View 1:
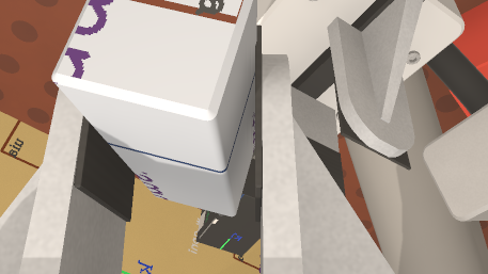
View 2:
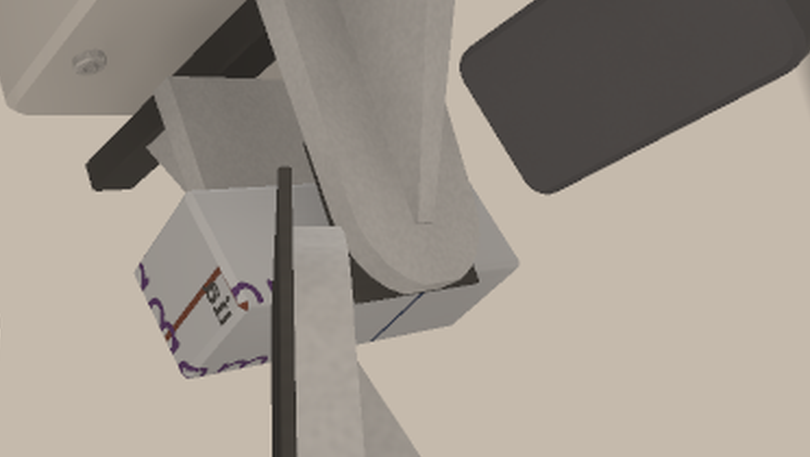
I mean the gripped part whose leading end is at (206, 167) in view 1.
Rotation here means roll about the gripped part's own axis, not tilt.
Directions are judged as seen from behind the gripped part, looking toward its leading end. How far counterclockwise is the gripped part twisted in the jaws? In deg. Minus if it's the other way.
-15

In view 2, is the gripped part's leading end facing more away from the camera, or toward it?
Toward

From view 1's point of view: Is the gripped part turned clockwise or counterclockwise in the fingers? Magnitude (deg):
Clockwise, 15°

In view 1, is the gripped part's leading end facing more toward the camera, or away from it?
Away

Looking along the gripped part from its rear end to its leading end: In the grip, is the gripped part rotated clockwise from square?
Yes
